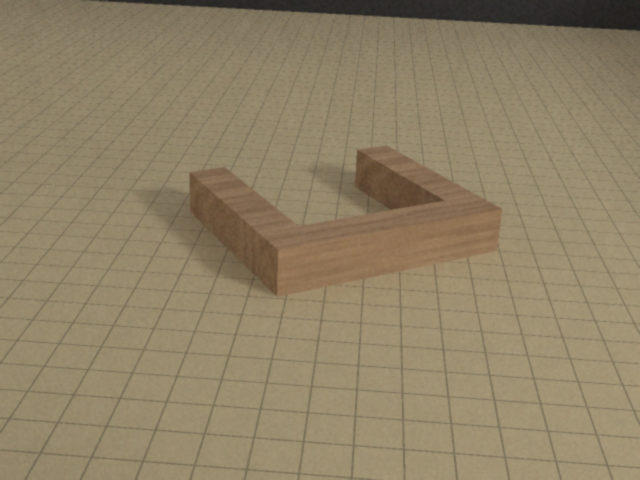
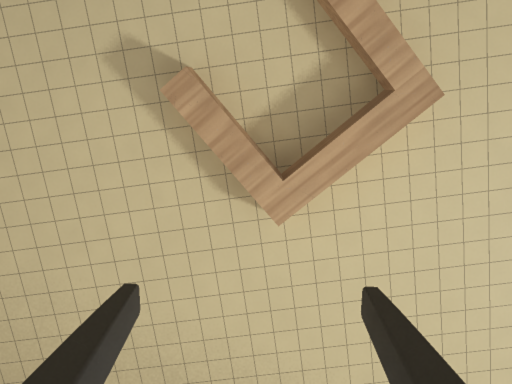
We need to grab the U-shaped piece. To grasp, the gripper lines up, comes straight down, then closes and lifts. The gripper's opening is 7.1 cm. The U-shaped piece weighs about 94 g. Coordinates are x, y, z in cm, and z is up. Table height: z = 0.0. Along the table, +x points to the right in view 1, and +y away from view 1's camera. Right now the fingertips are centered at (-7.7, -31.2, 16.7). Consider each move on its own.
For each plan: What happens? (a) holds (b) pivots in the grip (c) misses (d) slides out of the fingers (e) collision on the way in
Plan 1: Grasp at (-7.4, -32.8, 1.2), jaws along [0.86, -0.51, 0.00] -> d
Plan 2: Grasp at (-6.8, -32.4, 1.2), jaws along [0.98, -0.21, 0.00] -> d
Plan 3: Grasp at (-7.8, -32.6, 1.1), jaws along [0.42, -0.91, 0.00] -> e
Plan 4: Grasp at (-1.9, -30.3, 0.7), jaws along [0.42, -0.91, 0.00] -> a
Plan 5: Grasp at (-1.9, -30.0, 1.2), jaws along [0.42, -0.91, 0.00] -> a
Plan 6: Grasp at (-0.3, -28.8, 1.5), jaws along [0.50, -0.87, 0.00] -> a
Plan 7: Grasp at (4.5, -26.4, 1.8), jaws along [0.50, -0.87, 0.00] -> e
